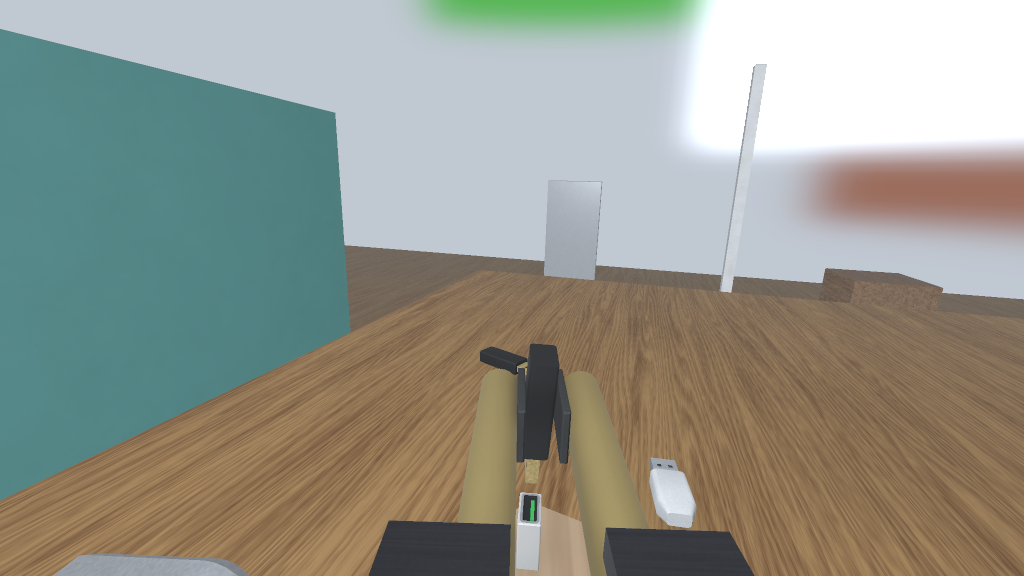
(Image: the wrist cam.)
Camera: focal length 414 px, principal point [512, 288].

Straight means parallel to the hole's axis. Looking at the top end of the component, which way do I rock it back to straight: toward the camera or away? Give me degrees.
Away from the camera, 6°
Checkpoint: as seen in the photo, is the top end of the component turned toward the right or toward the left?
right
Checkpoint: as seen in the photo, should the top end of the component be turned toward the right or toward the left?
left
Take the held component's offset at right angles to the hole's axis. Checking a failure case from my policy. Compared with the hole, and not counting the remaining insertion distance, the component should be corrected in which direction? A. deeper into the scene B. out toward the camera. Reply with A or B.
B
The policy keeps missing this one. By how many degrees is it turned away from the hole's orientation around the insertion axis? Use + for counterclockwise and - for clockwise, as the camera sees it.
4°
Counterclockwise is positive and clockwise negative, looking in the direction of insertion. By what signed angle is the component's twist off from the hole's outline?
+4°
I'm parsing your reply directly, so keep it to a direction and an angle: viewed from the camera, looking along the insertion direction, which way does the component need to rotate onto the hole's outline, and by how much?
clockwise 4°
